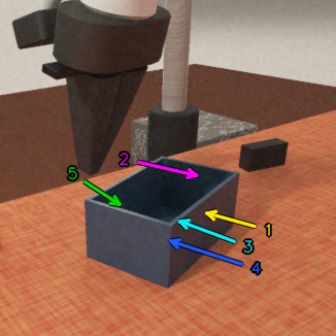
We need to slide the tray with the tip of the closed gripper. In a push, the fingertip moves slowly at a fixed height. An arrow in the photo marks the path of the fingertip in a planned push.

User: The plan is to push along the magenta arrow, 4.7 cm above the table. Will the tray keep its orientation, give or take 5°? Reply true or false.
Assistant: false
